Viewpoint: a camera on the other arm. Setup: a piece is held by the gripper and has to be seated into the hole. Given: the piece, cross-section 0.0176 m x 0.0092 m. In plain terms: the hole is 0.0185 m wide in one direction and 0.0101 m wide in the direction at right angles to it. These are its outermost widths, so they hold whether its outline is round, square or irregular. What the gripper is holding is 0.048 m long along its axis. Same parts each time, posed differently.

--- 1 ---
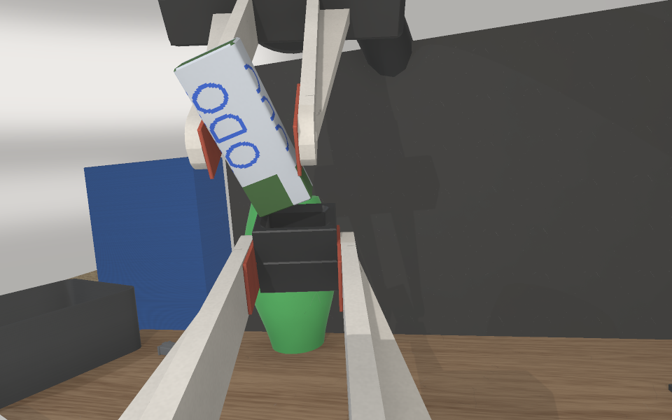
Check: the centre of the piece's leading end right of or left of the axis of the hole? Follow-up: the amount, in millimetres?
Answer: left, 2.4 mm

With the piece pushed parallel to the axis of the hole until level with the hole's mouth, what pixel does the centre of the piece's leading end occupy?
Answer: (288, 214)

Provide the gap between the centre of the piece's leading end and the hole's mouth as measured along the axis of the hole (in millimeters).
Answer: 4.8 mm

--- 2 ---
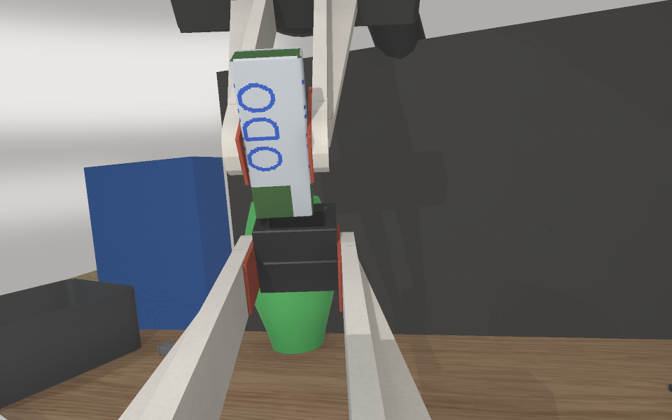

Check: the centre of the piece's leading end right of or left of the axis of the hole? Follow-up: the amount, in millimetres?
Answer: left, 3.0 mm

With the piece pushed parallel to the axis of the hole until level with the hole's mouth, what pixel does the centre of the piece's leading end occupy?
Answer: (286, 214)

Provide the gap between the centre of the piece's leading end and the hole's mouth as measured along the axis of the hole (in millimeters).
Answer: 1.8 mm

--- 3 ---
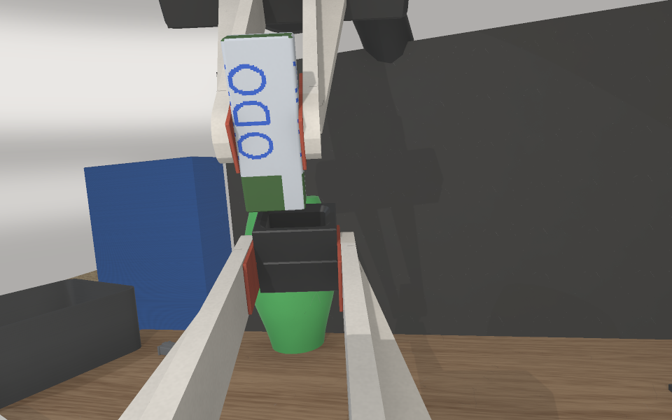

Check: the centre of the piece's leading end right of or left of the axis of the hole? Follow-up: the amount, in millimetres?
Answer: left, 5.4 mm

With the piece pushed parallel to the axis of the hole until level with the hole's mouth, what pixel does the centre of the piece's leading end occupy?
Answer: (278, 220)

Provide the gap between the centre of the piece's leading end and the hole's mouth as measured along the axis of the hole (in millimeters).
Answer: 5.5 mm
